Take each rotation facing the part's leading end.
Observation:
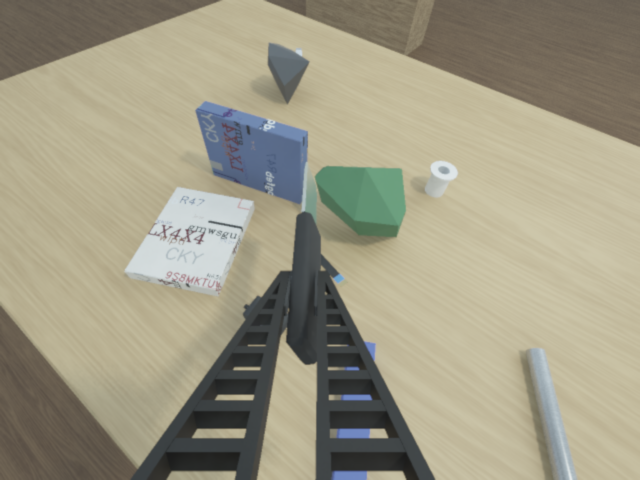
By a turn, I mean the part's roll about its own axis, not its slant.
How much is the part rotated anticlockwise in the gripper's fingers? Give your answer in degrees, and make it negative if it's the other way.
-16.1
